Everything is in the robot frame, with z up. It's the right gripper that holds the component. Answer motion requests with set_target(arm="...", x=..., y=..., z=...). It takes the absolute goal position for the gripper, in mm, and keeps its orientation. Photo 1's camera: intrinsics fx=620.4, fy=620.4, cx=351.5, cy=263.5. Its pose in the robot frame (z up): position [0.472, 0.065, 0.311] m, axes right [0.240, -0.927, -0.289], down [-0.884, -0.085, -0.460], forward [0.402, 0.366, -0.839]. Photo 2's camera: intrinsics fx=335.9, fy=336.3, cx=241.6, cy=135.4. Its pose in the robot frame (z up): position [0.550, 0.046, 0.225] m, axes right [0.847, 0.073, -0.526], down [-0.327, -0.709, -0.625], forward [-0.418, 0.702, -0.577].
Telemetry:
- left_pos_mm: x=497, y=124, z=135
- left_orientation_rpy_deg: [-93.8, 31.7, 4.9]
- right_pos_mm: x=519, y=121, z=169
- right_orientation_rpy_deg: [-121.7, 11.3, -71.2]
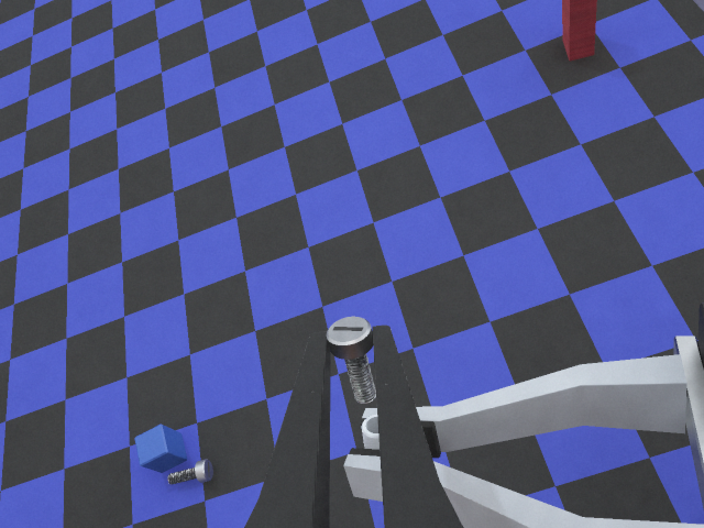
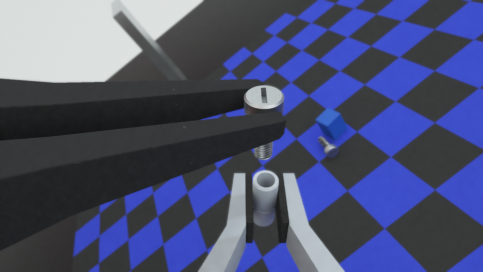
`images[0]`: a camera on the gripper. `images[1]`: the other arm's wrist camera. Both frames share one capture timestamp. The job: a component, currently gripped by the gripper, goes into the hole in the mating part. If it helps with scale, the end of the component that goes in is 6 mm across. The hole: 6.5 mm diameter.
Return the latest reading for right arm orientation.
[-121.7, 11.3, -71.2]
